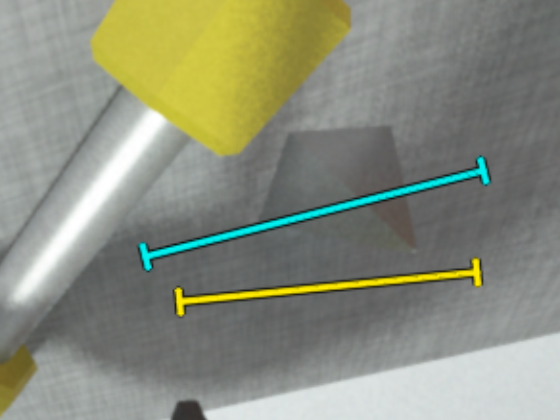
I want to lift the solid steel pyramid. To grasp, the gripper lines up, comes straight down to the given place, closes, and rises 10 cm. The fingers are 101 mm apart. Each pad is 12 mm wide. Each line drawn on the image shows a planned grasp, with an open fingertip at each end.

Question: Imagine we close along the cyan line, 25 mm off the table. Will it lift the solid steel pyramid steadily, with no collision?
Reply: Yes
